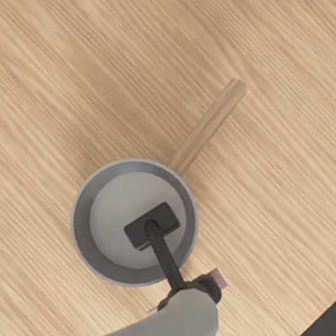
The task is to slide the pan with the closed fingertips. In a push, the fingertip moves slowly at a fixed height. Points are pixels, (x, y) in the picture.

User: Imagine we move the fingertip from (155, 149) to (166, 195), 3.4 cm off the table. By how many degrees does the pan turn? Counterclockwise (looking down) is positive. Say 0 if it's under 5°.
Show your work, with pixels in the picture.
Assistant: In the picture, it goes mostly down.
The center of mass is at (140, 215).
The push's line passes right of the center of mass.
Pushing down, right of the center of mass, turns it clockwise.
Answer: -20
